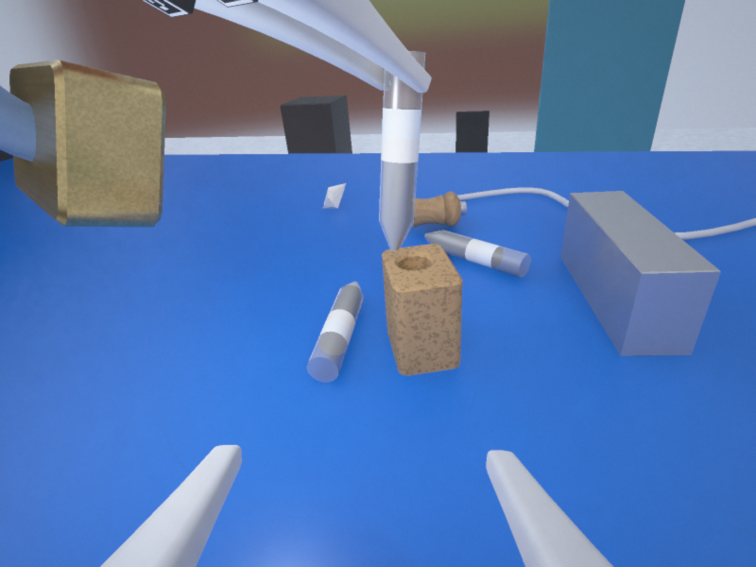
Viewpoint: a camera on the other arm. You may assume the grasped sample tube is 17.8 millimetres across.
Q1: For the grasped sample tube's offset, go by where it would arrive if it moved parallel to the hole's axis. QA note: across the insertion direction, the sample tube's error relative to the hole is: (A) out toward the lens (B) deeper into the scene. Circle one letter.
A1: A
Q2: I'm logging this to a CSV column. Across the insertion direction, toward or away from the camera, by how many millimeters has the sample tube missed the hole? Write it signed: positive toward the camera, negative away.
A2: 9
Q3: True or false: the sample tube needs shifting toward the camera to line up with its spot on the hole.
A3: False
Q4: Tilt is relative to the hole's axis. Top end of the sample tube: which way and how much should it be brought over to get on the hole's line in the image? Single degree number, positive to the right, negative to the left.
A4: -6°
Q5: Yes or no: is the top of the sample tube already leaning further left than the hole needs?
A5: no
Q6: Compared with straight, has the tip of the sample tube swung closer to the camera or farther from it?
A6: closer
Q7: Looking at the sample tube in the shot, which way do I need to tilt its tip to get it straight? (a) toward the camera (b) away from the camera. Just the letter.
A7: b
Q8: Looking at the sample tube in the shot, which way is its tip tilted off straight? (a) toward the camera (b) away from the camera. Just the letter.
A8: a
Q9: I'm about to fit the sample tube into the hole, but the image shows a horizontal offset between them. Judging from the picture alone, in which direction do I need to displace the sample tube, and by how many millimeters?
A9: Right, 10 mm.
